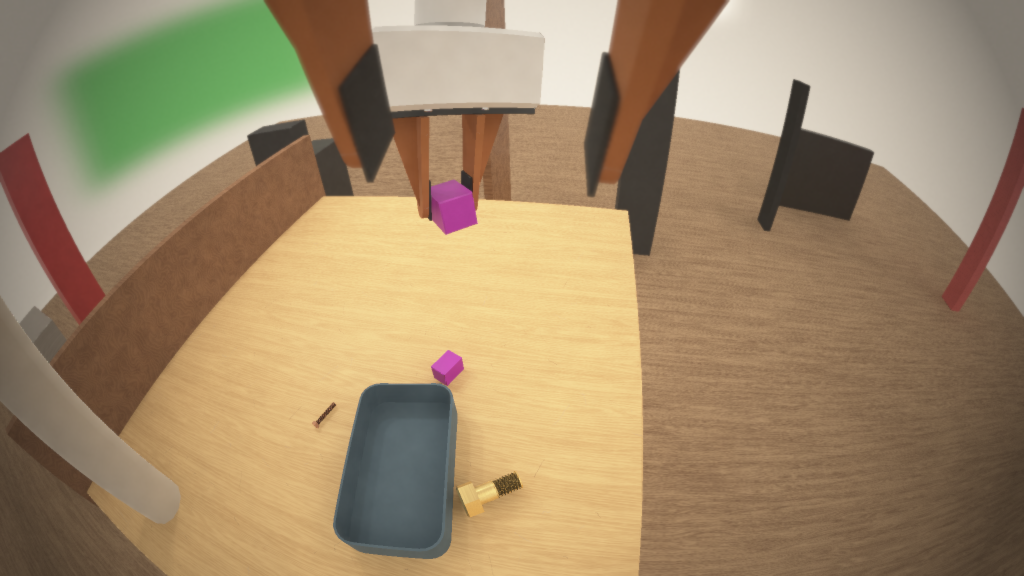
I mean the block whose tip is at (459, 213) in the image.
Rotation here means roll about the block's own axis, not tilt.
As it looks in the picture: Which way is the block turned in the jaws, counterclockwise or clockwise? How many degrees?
Counterclockwise, 11°
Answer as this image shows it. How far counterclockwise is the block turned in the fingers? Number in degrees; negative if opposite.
+11
